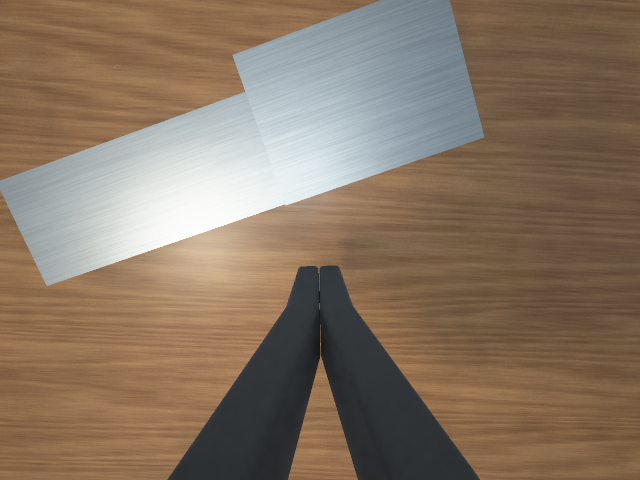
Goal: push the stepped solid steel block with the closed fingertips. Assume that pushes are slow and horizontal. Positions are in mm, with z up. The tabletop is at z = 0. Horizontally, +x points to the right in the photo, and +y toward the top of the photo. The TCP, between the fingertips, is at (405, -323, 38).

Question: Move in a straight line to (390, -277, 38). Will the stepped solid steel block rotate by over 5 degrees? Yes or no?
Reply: No

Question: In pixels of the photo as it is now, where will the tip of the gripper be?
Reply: (268, 149)

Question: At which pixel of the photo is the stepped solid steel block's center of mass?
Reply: (275, 144)

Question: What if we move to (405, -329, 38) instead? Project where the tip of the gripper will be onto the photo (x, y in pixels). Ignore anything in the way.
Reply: (319, 309)

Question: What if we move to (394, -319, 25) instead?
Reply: (288, 269)
